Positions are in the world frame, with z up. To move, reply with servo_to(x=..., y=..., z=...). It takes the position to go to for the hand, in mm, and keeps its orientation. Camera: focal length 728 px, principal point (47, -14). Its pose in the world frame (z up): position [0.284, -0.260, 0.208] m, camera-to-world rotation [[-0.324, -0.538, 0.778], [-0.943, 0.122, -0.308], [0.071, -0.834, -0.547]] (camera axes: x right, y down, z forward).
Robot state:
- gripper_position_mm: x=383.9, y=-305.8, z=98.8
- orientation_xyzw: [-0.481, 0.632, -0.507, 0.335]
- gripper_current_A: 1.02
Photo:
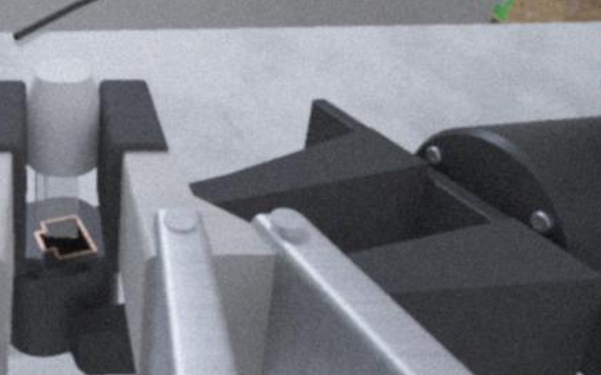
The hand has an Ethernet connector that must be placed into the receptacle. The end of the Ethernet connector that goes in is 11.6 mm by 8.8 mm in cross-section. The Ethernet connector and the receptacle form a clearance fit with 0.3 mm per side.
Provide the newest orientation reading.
[-0.481, 0.632, -0.507, 0.335]
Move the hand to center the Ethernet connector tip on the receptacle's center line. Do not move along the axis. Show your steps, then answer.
Now at x=383.9, y=-305.8, z=98.8
Move by x=0.7, y=-1.5, z=-0.2
x: 383.9 + 0.7 = 384.6
y: -305.8 - 1.5 = -307.3
z: 98.8 - 0.2 = 98.6
Answer: servo_to(x=384.6, y=-307.3, z=98.6)
